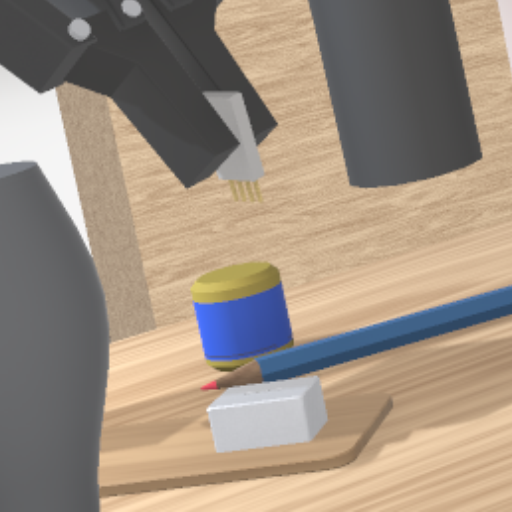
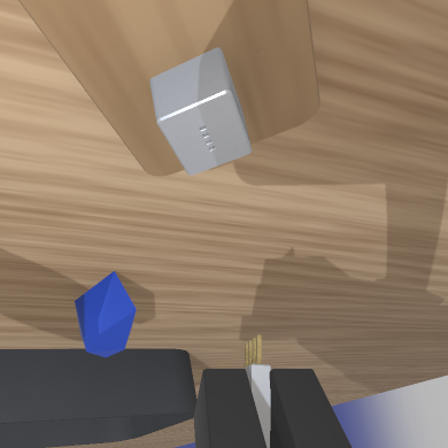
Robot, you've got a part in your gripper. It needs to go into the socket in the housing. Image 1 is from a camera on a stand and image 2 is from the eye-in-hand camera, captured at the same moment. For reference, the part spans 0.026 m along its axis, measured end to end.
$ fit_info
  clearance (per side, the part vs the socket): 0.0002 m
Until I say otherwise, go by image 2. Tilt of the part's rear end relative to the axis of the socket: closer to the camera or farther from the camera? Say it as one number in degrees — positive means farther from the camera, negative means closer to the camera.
2
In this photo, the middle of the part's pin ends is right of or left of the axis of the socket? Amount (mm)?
0.7 mm right
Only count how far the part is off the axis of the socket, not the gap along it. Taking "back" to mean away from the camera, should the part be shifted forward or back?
forward
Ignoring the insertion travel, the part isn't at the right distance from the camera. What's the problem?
It's too far from the camera.
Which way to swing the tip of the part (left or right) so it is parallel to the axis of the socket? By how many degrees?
12 deg left
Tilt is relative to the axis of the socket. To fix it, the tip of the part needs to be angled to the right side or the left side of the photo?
It needs to be angled to the left side.
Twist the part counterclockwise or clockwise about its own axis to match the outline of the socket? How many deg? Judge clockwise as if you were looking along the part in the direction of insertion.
27 deg counterclockwise
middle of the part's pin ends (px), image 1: (248, 201)
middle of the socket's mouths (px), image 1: (263, 391)
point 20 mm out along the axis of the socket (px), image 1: (245, 306)
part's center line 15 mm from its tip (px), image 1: (230, 139)
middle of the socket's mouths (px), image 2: (207, 138)
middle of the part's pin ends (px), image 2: (252, 339)
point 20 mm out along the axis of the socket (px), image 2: (224, 222)
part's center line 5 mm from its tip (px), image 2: (252, 364)
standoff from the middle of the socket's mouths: 43.4 mm
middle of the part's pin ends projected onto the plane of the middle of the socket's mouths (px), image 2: (214, 154)
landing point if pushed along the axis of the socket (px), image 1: (288, 388)
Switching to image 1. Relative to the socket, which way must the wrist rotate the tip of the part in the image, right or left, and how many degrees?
Left, 4 degrees
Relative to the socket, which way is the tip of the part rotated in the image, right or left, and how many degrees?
Right, 4 degrees
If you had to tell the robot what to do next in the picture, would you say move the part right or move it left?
I'd say move it left.
